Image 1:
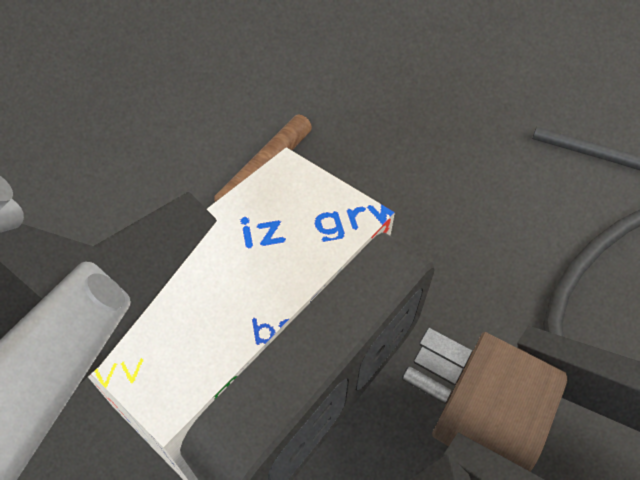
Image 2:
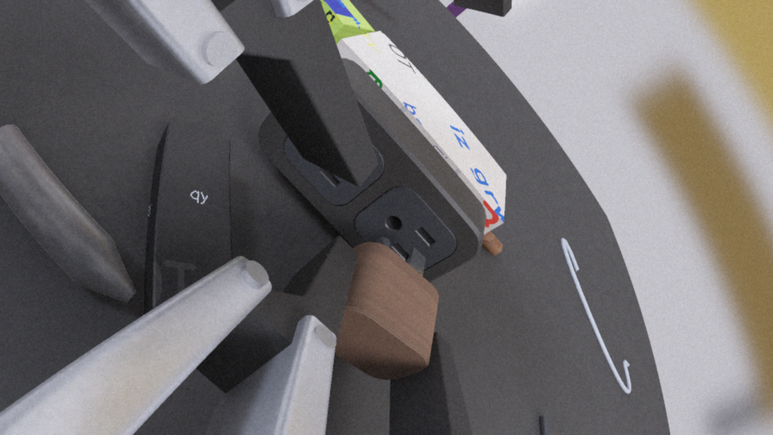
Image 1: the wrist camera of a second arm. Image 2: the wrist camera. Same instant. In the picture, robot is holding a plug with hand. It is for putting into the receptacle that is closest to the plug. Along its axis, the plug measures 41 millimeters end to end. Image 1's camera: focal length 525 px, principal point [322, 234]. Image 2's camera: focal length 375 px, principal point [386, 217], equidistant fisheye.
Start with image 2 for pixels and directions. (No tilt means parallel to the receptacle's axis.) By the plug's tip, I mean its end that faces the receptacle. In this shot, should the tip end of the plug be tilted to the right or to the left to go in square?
It should be tilted to the right.
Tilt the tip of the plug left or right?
Right
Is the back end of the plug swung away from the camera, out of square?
Yes
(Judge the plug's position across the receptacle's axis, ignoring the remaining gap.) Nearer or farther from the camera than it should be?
farther
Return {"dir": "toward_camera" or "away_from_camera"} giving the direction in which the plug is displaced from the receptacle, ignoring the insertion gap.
{"dir": "away_from_camera"}
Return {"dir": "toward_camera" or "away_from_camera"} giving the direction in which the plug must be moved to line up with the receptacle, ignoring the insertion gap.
{"dir": "toward_camera"}
